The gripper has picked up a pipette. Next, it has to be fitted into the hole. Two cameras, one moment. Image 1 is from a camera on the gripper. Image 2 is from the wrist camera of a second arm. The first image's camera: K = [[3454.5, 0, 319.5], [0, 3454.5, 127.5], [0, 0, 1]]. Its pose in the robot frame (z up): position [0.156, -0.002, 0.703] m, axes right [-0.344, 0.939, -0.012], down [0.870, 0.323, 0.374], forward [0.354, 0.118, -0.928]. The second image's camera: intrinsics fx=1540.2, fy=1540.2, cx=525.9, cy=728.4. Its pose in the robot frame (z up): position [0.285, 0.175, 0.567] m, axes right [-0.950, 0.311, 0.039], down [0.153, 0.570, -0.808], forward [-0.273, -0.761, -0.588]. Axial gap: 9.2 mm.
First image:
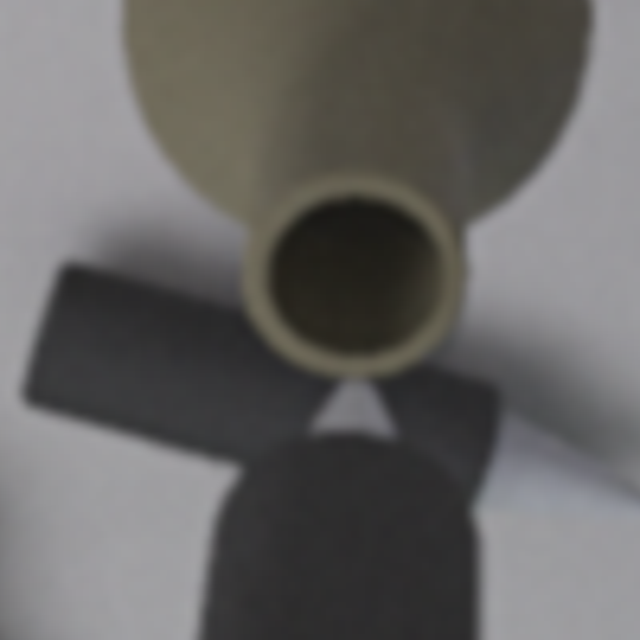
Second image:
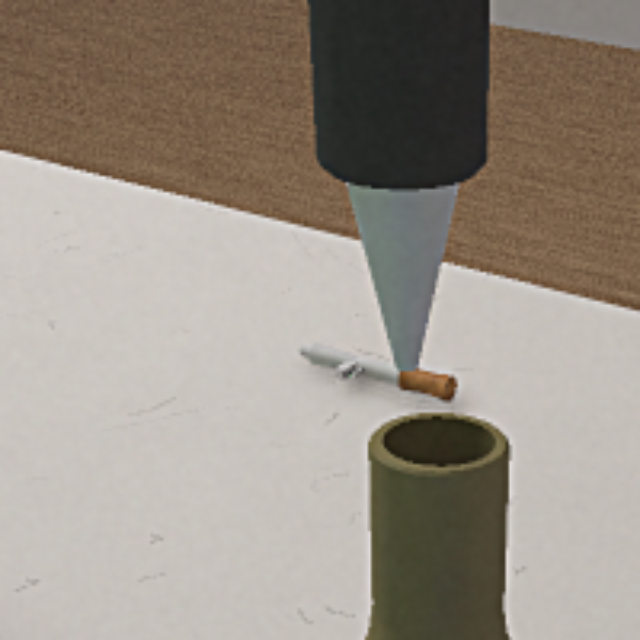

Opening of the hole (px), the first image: [355, 276]
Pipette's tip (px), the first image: [356, 395]
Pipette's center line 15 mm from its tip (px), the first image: [348, 506]
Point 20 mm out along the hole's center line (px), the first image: [355, 413]
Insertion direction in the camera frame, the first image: [0.01, -0.37, 0.93]
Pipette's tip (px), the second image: [406, 367]
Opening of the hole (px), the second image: [439, 440]
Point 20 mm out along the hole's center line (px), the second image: [440, 253]
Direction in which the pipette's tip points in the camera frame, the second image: [-0.02, 0.82, 0.57]
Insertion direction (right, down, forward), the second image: [-0.04, 0.81, 0.59]
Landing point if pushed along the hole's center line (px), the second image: [407, 450]
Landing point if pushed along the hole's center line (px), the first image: [356, 333]
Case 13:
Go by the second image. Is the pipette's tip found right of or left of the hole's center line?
Left
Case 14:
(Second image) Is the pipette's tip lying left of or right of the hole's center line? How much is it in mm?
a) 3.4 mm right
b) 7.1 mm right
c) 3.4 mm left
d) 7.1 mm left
c
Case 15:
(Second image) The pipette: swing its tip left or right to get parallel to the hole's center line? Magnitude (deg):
0.8 degrees left
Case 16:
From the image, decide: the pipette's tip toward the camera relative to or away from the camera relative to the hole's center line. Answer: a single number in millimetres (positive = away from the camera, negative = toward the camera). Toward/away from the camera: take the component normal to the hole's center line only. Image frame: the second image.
-2.4
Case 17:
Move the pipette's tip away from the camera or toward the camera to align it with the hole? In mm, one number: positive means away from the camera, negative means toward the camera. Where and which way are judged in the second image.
2.4
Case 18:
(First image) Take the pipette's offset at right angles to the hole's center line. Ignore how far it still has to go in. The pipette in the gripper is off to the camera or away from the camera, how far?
Away from the camera, 4.1 mm.
